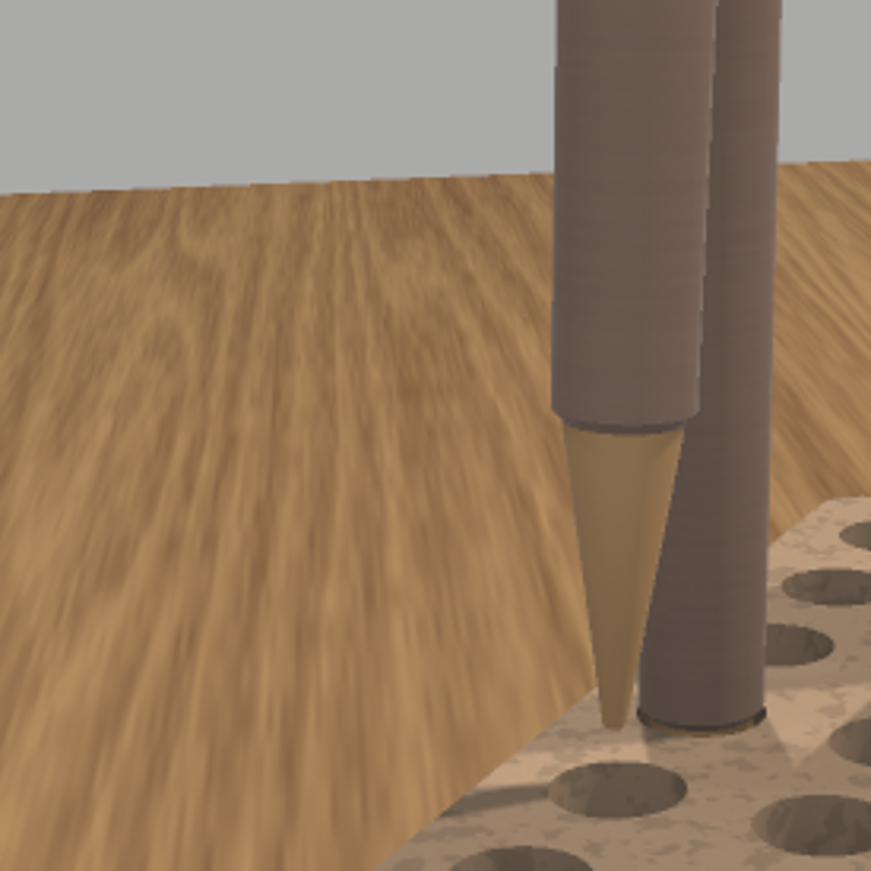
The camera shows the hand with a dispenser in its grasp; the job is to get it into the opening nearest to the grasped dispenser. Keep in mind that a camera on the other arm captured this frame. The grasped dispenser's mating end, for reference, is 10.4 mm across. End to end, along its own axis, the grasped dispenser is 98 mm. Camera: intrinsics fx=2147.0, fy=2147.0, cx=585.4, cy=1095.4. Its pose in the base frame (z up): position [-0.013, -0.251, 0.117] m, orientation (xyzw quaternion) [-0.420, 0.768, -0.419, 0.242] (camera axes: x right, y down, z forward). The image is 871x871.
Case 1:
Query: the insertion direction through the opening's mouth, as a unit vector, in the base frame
[0.00, 0.00, -1.00]
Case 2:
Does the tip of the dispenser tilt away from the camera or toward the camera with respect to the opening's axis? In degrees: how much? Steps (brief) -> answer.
If it were straight, the dispenser would be seen about 68° from end-on
It's seen about 70° from end-on
Its back end leans 70 - 68 = 2° away from the camera, so its tip points toward the camera
Answer: 2 degrees toward
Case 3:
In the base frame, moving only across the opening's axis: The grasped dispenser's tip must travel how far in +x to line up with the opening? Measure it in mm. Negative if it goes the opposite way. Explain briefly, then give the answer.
Move right ≈ 0.2 mm, along [-0.54, -0.84, 0.00]
Move away from the camera ≈ -0.8 mm, along [0.84, -0.54, 0.00]
x: 0.2 × -0.54 + -0.8 × 0.84 = -0.8 mm
Answer: -0.8
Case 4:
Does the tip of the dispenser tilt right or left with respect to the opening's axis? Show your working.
Tip at (614, 725)
50 mm back along its center line: (632, 116)
If it were straight, that would be at (605, 118)
The difference has a component of 27.1 px right
At about 12.87 px/mm, that's 27.1 / 12.87 = 2.1 mm
Its back end leans asin(2.1 / 50) = 2° that way, so its tip points left
Answer: left
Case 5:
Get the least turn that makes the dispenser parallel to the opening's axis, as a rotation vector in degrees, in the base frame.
[-3, 0, 0]
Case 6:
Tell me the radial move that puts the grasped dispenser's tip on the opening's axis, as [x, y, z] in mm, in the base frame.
[-0.7, 0.3, 0.0]
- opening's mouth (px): (617, 789)
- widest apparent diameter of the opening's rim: 141 px
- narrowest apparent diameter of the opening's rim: 57 px
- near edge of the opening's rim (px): (617, 818)
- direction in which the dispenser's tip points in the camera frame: [-0.02, 0.87, 0.50]
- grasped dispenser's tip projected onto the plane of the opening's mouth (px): (615, 785)
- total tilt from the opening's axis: 3 degrees
